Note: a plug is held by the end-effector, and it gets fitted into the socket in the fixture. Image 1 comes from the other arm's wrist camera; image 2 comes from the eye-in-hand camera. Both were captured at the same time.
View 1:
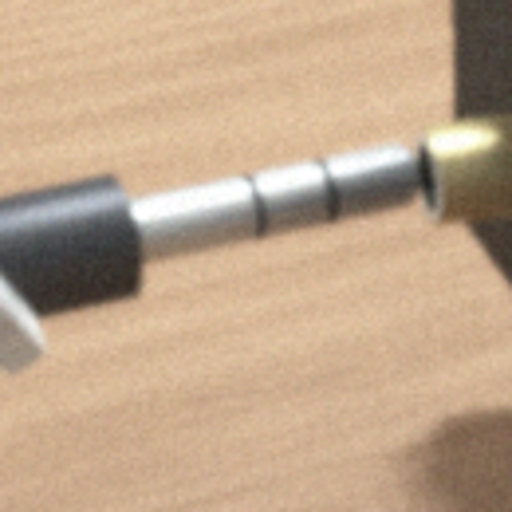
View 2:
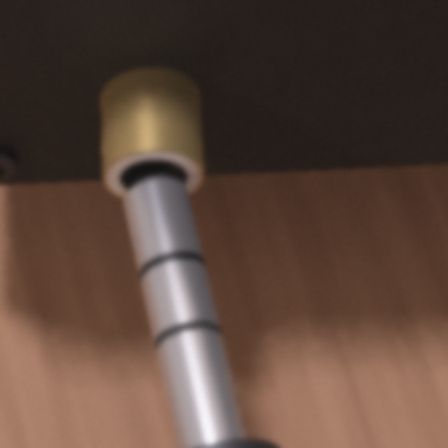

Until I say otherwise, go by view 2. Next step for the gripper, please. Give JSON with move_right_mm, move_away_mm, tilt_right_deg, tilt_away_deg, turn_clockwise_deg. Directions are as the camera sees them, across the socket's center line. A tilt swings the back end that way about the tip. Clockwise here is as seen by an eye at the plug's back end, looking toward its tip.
{"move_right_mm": 0.0, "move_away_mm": 0.7, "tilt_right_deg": -9, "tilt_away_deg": 0, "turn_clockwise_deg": 0}
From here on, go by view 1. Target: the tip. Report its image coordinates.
(410, 173)
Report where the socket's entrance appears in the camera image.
(427, 177)
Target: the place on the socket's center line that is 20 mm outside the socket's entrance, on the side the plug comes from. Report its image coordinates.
(228, 205)
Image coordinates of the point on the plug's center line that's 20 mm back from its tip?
(220, 214)
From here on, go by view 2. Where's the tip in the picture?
(153, 189)
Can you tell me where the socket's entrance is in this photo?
(153, 177)
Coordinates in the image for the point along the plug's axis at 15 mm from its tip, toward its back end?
(184, 323)
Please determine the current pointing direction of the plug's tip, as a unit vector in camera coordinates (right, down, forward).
[-0.19, -0.89, 0.40]
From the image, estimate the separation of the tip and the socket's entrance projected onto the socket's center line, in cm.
0.18
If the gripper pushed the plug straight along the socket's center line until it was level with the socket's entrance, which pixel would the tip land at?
(153, 173)
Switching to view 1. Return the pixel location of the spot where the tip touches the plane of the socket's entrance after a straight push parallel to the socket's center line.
(427, 170)
